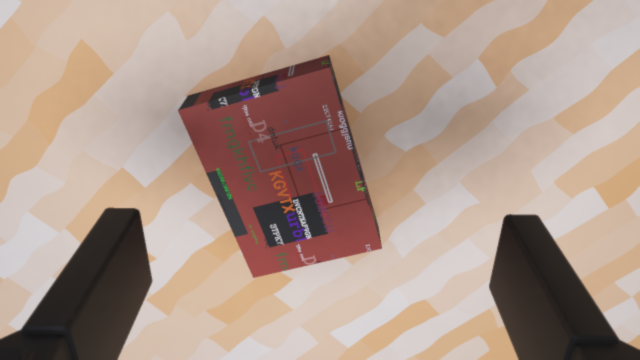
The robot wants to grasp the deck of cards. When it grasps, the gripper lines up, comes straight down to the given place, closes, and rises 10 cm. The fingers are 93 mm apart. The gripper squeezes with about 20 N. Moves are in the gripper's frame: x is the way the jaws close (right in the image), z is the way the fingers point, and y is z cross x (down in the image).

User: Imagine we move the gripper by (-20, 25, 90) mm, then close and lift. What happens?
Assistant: It's held firmly, and lifts cleanly.
